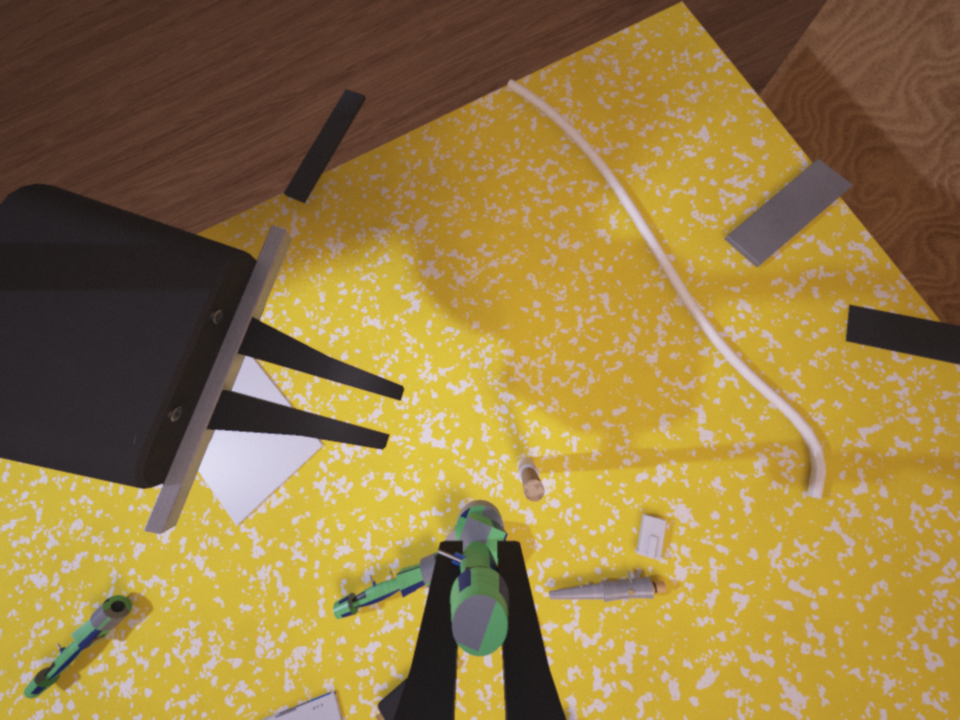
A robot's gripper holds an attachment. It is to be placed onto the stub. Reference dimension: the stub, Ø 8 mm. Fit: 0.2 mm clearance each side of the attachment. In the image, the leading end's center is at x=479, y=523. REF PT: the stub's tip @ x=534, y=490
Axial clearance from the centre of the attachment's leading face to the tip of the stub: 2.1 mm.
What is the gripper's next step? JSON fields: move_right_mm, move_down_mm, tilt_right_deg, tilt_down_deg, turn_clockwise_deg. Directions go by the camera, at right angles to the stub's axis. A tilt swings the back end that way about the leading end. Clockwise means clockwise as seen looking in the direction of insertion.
{"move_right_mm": 20.4, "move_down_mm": -11.7, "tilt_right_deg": -5, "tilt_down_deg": -1, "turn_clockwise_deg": 0}
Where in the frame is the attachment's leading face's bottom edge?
x=479, y=548
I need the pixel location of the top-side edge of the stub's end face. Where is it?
x=533, y=479
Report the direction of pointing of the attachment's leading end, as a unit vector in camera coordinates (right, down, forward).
[0.00, 0.17, 0.98]
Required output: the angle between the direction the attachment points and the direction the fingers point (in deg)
31°
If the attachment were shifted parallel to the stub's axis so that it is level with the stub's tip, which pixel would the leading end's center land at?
x=480, y=522
